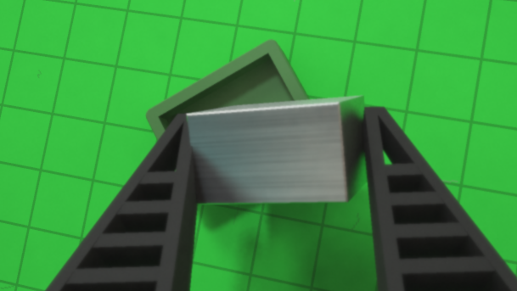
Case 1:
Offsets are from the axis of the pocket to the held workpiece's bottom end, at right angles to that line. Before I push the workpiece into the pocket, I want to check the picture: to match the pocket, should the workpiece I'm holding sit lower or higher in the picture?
higher

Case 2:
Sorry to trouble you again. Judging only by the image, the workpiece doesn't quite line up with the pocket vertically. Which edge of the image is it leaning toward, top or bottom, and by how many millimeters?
Bottom, 6.0 mm

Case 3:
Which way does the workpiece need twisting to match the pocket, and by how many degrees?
Counterclockwise, 26°

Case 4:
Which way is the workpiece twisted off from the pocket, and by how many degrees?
Clockwise, 26°

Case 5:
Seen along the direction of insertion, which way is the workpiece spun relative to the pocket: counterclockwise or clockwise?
It's spun clockwise.

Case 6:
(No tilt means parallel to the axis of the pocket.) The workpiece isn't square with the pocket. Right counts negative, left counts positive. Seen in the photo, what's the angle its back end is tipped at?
10°

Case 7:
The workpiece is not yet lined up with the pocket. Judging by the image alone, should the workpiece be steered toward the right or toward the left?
Toward the left

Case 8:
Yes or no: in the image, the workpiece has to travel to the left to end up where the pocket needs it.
Yes

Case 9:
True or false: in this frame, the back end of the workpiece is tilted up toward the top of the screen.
False

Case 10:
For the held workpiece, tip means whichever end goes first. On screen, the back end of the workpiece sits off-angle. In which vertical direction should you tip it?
Up

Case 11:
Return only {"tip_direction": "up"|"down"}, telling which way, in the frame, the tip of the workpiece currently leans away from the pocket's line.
{"tip_direction": "up"}
